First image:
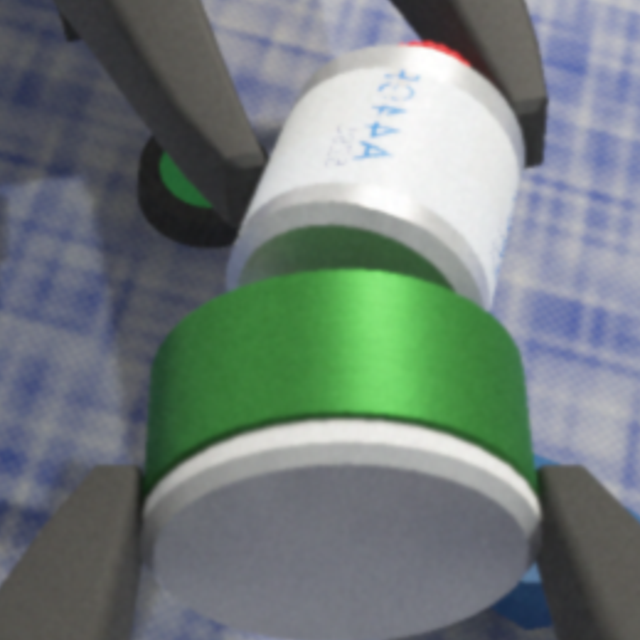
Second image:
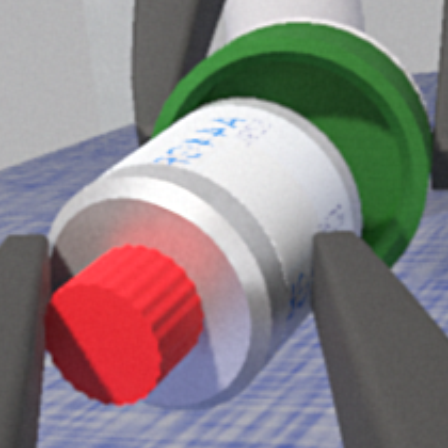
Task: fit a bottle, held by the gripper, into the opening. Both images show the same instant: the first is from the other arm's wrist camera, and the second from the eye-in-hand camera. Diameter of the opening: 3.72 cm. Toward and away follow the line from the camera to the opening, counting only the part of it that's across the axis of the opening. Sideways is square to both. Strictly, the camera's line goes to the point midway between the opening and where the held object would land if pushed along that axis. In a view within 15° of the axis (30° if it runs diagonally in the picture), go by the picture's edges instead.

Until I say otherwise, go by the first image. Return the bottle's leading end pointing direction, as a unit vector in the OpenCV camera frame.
[-0.25, 0.71, -0.66]
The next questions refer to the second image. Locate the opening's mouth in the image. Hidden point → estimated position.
(284, 176)
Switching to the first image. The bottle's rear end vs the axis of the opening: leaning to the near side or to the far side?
Far side
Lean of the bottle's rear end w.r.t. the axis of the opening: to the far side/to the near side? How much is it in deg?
Far side, 9 degrees
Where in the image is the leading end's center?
(350, 315)
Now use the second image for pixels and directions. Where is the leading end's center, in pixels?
(260, 200)
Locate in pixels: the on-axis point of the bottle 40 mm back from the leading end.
(136, 312)
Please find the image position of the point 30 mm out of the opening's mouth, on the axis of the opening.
(254, 228)
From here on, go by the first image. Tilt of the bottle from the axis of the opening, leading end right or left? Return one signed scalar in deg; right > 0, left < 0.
-14
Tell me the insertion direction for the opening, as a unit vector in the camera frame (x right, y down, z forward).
[0.00, 0.82, -0.57]
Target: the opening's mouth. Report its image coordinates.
(336, 388)
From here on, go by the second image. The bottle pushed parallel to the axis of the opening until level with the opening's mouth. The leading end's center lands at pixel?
(272, 181)
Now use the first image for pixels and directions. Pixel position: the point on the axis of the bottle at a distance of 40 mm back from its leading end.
(411, 127)
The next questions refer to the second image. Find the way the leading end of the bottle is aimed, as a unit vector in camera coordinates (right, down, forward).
[0.47, -0.36, 0.81]
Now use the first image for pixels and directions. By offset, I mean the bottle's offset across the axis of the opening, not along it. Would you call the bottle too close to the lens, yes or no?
No
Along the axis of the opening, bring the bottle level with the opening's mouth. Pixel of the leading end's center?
(352, 392)
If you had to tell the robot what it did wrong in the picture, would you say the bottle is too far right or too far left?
I'd say it's too far right.
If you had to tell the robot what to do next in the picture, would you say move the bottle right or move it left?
I'd say move it left.
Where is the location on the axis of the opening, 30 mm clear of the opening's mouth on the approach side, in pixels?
(332, 203)
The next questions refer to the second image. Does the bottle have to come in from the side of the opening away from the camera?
Yes
